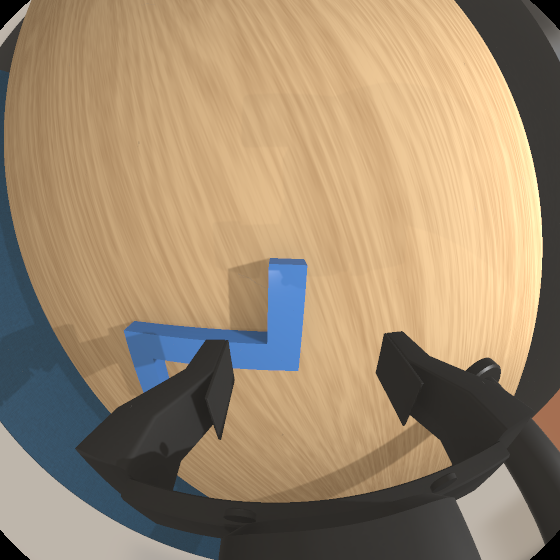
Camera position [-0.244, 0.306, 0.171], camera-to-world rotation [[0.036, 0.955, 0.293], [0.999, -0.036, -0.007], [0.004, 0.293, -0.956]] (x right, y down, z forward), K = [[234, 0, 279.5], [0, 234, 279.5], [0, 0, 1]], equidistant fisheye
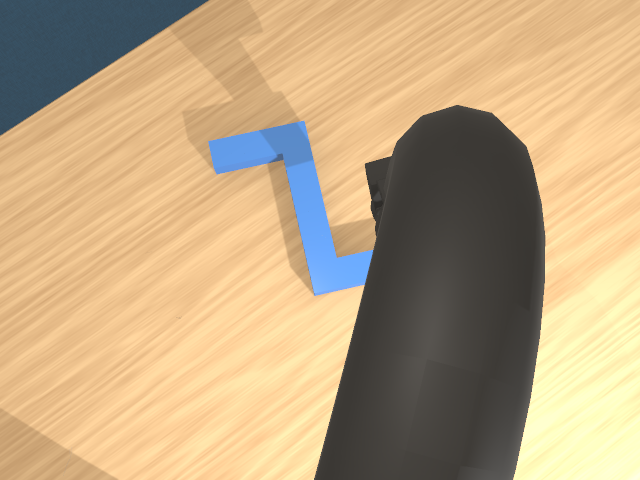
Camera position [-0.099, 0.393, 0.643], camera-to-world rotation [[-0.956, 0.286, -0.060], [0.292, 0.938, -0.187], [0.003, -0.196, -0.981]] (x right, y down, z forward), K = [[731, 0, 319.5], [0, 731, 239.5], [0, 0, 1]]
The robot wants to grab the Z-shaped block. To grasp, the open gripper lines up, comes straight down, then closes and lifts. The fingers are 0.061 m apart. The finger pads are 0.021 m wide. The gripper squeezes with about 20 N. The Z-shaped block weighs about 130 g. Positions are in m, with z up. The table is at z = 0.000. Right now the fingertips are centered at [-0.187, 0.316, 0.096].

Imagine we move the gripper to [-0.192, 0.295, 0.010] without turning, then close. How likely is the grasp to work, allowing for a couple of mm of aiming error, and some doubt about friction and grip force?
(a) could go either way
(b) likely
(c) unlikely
b

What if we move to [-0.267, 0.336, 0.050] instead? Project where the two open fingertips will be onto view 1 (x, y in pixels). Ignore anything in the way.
[276, 165] and [388, 170]

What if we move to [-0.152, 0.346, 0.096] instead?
[305, 415] and [417, 398]

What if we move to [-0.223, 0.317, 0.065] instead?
[237, 257] and [364, 255]

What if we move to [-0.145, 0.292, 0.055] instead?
[215, 374] and [309, 374]

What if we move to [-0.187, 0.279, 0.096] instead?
[153, 356] and [292, 361]

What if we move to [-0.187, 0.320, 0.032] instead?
[255, 301] and [348, 298]

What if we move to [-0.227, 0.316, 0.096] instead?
[218, 265] and [392, 261]

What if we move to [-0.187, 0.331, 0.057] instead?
[271, 318] and [378, 313]
